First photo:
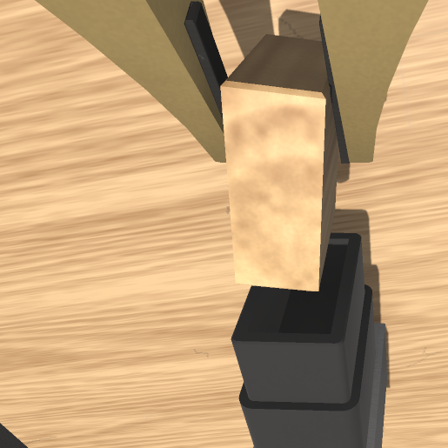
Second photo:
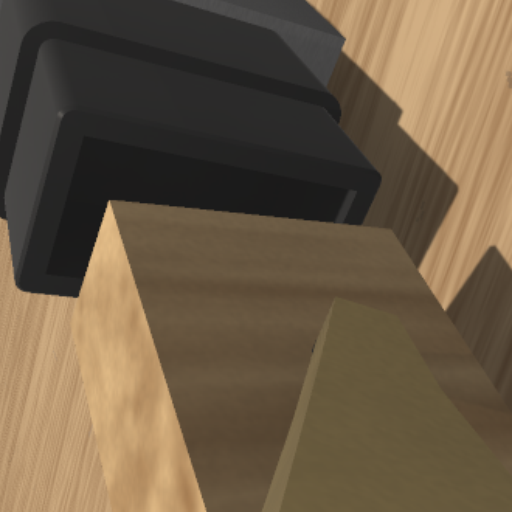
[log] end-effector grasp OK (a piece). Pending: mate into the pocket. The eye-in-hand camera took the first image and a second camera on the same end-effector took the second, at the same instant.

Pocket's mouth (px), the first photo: [303, 280]
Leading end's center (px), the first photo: [291, 245]
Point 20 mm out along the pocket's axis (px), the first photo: [290, 203]
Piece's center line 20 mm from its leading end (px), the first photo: [290, 156]
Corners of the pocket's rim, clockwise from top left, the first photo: [280, 237], [348, 238], [330, 334], [246, 332]
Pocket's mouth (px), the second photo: [208, 230]
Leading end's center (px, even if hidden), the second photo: [235, 269]
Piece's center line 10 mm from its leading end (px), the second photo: [266, 339]
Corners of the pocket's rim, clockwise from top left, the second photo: [83, 135], [357, 191], [305, 305], [45, 274]
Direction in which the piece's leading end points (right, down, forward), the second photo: [-0.35, -0.66, 0.66]
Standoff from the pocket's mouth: 10 mm
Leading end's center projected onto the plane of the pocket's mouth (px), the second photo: [212, 220]
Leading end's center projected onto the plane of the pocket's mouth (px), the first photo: [297, 280]
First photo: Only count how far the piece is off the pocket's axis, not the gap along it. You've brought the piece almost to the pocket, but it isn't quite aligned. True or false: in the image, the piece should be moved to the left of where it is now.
False
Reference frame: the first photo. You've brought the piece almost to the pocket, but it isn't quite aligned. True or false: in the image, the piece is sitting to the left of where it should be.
True
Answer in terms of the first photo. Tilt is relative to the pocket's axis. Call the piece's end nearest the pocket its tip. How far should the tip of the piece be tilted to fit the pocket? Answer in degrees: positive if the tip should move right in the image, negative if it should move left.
+8°
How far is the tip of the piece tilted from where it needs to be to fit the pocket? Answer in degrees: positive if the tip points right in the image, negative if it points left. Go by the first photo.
-8°
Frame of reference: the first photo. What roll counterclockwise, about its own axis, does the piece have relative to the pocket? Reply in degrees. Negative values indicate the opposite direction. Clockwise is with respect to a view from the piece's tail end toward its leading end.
2
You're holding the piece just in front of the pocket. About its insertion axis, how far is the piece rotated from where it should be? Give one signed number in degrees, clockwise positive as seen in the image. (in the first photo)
-2°
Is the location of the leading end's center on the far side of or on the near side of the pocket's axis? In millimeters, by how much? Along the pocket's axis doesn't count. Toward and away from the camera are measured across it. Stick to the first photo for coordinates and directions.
0 mm
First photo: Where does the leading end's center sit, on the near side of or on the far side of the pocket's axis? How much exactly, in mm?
0 mm
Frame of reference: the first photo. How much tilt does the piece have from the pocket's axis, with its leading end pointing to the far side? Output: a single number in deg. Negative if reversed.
-2
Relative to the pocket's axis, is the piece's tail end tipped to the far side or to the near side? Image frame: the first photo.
Far side
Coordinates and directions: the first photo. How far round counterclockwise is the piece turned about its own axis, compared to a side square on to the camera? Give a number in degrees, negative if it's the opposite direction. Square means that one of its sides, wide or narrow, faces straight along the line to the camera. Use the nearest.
-9
